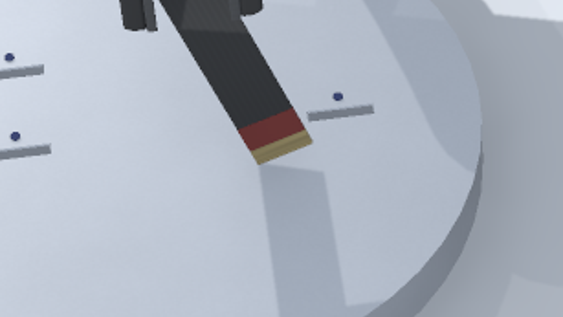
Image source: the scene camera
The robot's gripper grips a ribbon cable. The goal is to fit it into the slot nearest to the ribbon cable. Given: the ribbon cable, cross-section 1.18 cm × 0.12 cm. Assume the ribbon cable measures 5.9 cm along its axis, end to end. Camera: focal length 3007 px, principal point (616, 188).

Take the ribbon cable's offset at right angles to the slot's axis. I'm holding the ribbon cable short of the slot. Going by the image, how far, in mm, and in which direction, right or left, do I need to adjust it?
11.6 mm, right
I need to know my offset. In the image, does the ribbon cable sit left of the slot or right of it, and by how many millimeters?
Left of it, 11.6 mm
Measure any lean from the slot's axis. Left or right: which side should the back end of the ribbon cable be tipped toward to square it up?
Right
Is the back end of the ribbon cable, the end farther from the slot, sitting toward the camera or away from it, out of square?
Away from it
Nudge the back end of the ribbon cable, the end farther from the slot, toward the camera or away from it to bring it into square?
Toward the camera
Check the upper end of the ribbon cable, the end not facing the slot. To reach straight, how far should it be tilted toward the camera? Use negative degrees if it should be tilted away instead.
8°
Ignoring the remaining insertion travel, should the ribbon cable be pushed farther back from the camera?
Yes.
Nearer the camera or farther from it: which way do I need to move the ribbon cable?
Farther from it.
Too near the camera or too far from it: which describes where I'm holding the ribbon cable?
Too near the camera.
